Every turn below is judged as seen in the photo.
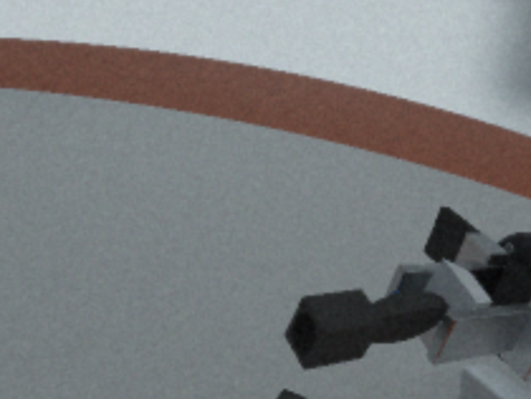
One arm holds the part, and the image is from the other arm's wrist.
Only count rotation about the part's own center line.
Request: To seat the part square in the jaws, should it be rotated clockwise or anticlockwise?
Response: Anticlockwise

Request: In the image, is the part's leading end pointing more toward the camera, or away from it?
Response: Toward

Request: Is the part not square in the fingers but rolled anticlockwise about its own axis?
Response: No
